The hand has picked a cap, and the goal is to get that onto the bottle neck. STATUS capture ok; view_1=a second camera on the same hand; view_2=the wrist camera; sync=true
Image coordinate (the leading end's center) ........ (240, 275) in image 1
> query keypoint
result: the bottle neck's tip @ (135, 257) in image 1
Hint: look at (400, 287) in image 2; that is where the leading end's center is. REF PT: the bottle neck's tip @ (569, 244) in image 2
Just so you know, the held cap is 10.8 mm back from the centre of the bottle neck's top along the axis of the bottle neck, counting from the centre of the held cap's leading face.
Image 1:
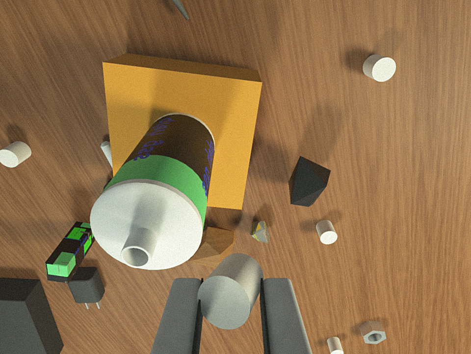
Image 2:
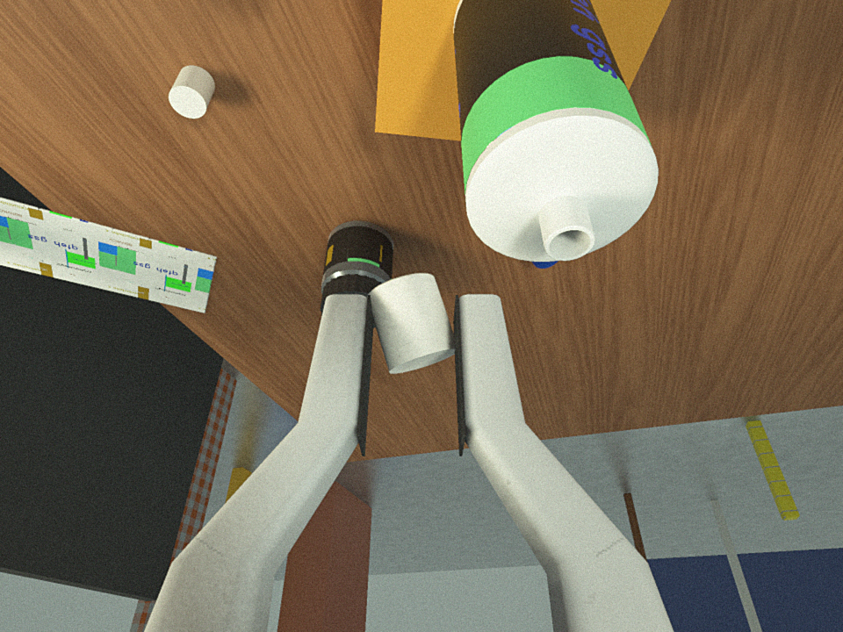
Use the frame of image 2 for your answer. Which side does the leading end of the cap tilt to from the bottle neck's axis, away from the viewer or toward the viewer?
Toward
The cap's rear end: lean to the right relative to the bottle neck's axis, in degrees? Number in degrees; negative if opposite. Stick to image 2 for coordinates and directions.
14
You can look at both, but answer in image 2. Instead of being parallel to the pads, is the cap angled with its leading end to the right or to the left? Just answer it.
Left
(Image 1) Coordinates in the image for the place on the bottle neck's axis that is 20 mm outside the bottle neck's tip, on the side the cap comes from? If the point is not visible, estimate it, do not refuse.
(116, 304)
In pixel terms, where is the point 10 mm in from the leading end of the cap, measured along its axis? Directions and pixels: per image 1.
(231, 289)
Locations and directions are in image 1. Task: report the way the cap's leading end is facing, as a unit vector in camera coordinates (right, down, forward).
[0.31, -0.12, 0.94]
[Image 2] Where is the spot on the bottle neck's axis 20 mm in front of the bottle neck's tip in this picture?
(585, 314)
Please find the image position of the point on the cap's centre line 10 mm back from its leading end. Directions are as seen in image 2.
(414, 329)
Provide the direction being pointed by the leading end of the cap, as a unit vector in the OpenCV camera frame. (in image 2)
[-0.31, -0.92, 0.23]
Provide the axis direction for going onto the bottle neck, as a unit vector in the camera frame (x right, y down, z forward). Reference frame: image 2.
[0.00, -0.81, 0.59]
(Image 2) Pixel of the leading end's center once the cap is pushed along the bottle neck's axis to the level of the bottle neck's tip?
(401, 252)
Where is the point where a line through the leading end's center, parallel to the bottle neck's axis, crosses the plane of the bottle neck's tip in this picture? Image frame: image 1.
(240, 252)
